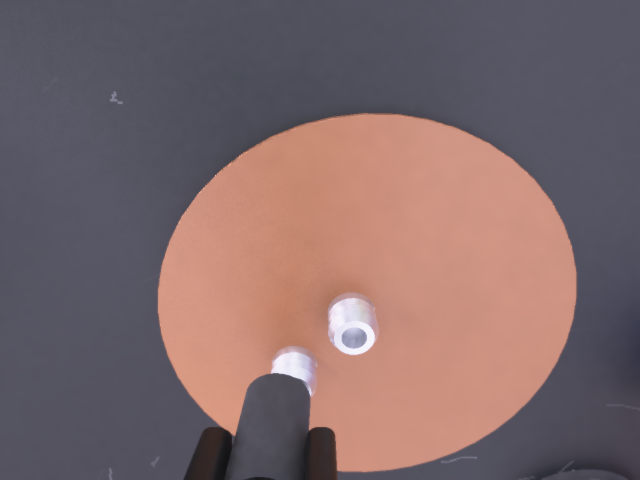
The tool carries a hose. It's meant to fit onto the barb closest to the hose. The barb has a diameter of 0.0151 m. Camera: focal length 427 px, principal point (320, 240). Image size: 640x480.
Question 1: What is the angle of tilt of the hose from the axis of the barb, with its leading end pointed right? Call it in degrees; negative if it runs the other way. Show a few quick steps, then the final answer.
Leading end at (278, 398)
20 mm back along its center line: (269, 455)
If it were straight, that would be at (271, 455)
The difference has a component of 1.8 px left
At about 3.92 px/mm, that's 1.8 / 3.92 = 0.5 mm
Its back end leans asin(0.5 / 20) = 1° that way, so its leading end points right
Answer: 1
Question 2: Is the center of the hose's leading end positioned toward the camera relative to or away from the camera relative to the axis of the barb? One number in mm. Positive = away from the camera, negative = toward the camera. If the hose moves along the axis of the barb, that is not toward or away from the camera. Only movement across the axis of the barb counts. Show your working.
Leading end at (278, 398), barb at (292, 392)
Gap along the axis ≈ 3.8 mm
Pushed straight on, it lands at (279, 389)
Its miss has a component of 2.2 px toward the camera
Scale that way ≈ 2.53 px/mm
Offset = 2.2 / 2.53 = 0.9 mm
Answer: -0.9
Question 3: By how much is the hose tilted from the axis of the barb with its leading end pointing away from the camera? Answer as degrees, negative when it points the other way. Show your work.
If it were straight, the hose would be seen about 44° from end-on
It's seen about 44° from end-on
Its back end leans 44 - 44 = 0°
Answer: 0
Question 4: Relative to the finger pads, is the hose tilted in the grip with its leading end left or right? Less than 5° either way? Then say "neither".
neither
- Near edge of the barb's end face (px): (293, 377)
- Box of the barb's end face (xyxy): [273, 377, 311, 406]
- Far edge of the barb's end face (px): (290, 406)
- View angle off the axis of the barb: 43°
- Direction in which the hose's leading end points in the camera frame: [0.02, -0.40, 0.92]
